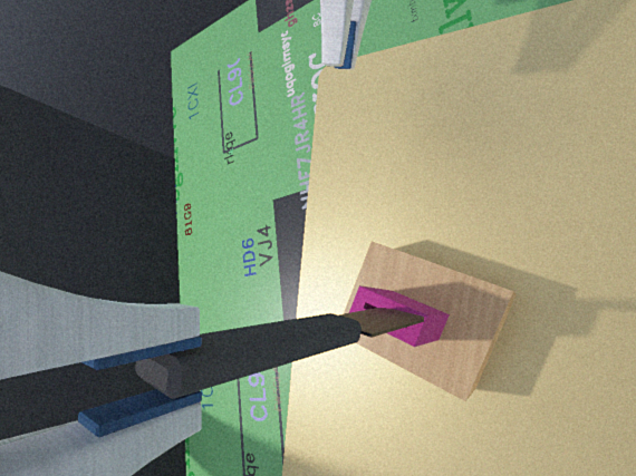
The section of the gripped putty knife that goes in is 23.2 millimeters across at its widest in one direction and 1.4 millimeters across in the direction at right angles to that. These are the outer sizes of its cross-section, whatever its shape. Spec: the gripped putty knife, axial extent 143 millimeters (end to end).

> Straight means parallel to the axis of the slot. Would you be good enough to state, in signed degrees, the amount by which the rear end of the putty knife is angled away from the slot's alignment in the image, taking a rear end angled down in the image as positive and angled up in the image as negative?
+5°
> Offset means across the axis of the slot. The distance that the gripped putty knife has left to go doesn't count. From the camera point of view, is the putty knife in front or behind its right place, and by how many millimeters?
In front, 11.7 mm
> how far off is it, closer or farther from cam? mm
closer, 11.7 mm
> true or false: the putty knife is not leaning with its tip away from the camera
true
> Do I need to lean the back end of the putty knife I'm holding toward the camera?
Yes.
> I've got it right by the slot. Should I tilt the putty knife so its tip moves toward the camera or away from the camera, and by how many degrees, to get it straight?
Tip away from the camera, 7°
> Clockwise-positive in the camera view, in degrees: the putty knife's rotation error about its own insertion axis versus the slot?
-11°
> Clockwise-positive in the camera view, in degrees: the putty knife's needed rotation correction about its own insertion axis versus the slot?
11°
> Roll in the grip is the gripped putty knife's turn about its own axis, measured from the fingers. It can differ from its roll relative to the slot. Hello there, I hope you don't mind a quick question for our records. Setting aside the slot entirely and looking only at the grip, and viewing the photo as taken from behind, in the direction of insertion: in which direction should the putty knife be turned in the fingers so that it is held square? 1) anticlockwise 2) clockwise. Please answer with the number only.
1
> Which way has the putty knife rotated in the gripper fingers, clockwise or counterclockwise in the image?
Clockwise
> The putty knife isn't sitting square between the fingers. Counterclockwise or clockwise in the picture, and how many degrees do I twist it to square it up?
Counterclockwise, 8°
